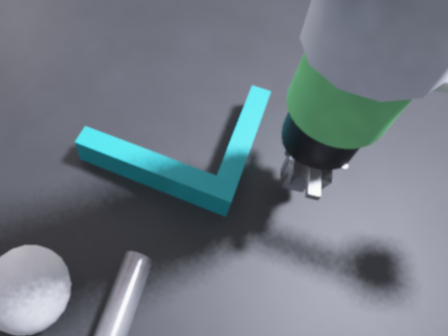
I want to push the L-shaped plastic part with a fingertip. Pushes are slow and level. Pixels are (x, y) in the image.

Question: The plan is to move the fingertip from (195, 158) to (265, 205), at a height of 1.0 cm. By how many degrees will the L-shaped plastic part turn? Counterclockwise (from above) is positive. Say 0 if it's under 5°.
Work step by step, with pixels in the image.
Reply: In the image, it goes mostly right.
The center of mass is at (193, 156).
The push's line passes through the center of mass.
Pushing right, through the center of mass, slides it with almost no turn.
Answer: 0
